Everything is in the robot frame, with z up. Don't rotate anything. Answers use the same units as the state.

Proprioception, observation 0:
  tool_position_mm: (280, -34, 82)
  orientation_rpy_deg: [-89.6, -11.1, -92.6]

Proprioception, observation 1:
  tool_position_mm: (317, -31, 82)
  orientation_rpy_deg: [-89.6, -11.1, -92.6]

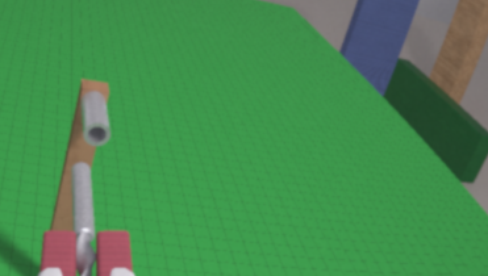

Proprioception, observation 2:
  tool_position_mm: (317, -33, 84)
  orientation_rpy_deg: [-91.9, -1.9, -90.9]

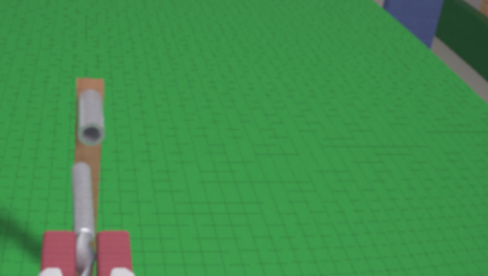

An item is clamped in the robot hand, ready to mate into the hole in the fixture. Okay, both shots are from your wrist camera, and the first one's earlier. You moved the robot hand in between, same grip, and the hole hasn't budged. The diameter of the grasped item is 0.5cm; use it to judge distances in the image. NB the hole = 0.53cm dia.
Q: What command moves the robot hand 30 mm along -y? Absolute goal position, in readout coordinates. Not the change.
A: (317, -63, 84)
